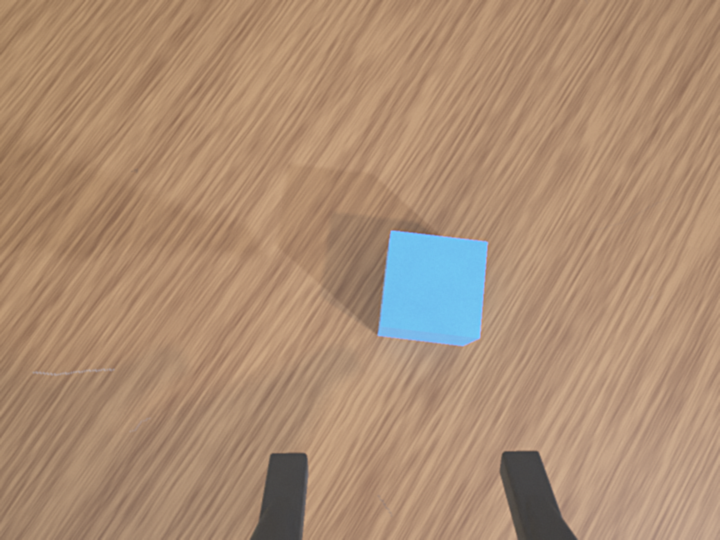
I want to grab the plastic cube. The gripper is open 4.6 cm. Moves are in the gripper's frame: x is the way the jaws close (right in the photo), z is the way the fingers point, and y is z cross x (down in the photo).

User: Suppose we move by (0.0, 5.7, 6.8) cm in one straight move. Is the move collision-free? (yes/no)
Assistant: no
